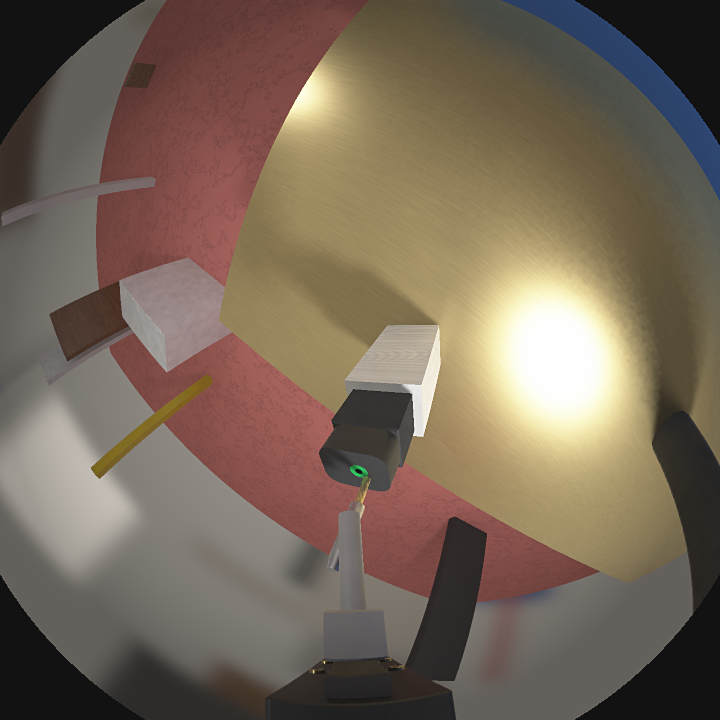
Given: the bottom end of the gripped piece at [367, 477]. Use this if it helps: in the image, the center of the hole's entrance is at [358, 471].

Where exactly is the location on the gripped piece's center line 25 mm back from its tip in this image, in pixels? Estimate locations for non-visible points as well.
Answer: [353, 517]
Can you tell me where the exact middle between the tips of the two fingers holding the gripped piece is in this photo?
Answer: [349, 527]
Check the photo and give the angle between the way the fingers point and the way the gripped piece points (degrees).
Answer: 20
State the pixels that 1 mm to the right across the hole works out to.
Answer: 1.9
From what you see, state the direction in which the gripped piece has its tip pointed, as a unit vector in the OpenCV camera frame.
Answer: [0.29, -0.47, 0.83]
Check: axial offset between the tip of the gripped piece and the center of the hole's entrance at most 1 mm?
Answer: yes
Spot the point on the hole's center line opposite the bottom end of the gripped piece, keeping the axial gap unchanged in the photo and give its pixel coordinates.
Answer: [358, 471]
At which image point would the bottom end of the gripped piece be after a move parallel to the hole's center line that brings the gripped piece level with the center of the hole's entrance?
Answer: [367, 477]
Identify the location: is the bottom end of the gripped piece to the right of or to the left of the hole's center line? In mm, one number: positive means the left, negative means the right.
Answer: -5.6
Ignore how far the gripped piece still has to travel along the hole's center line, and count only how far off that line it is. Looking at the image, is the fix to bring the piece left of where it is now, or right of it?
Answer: The fix is to bring it left.
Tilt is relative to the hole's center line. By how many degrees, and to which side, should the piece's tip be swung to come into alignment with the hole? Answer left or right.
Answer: 4 degrees, right
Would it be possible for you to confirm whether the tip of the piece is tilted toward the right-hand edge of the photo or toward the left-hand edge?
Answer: It is tilted toward the left-hand edge.
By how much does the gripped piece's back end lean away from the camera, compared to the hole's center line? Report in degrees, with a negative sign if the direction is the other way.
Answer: -1
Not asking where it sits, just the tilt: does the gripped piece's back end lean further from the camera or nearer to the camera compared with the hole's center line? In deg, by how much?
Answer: 1 degree nearer
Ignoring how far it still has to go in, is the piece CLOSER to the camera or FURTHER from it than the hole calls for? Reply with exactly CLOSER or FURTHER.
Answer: FURTHER
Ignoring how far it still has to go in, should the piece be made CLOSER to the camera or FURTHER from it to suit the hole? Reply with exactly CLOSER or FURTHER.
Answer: CLOSER
